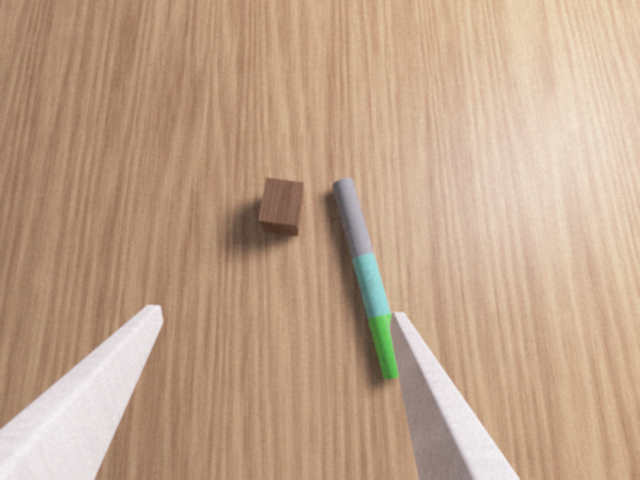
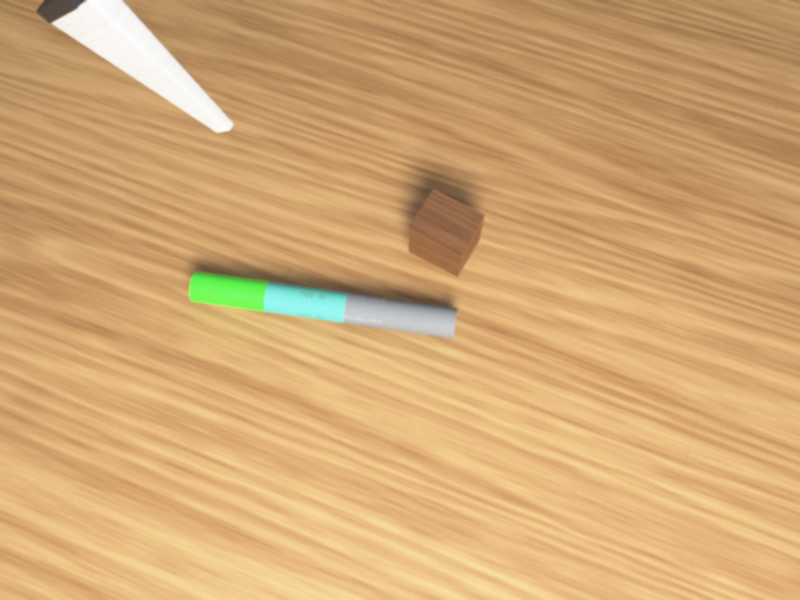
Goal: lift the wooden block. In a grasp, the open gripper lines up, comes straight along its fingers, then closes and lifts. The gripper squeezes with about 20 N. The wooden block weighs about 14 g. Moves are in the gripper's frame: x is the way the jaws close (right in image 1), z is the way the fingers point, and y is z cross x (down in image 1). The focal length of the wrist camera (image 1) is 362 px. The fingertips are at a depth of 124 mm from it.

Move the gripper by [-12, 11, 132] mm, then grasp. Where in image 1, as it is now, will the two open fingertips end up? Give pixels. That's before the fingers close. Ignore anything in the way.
[219, 204] and [334, 208]

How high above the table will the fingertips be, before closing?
25 mm

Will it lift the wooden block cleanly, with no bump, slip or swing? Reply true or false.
true

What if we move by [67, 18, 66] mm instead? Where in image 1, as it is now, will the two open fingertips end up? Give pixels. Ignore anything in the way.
[341, 267] and [486, 271]

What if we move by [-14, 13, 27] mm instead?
[157, 298] and [342, 303]

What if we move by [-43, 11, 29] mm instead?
[88, 287] and [273, 293]

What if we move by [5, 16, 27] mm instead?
[202, 305] and [384, 310]
